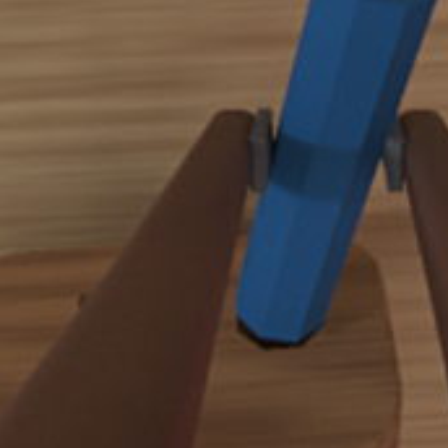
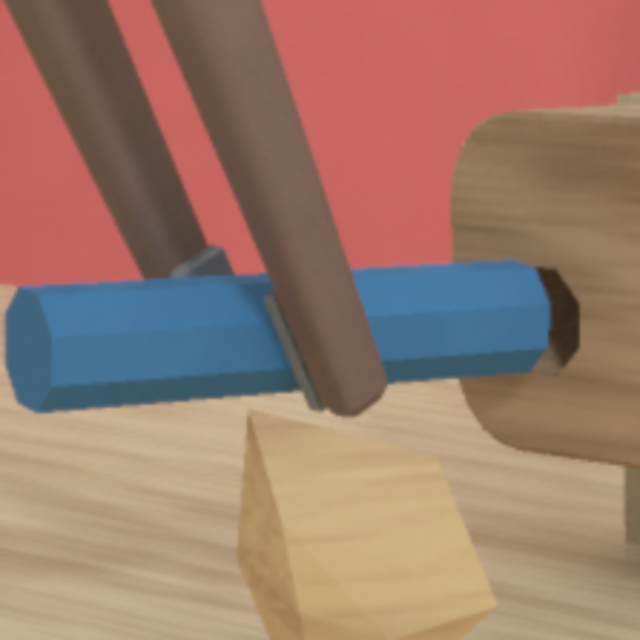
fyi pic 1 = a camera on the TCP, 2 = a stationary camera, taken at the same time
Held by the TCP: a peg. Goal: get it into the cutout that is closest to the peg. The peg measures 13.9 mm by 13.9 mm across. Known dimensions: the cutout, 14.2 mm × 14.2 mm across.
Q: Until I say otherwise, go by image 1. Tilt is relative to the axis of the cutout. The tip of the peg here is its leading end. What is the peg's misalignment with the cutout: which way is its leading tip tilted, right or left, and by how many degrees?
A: Left, 12.6 degrees
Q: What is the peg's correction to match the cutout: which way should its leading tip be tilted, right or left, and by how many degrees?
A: Right, 12.6 degrees
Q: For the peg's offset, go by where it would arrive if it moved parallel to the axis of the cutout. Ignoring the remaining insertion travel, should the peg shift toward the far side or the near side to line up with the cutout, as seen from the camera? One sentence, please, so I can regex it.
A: It should shift toward the far side.
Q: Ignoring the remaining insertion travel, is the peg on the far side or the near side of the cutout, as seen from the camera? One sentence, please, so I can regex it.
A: It is on the near side.
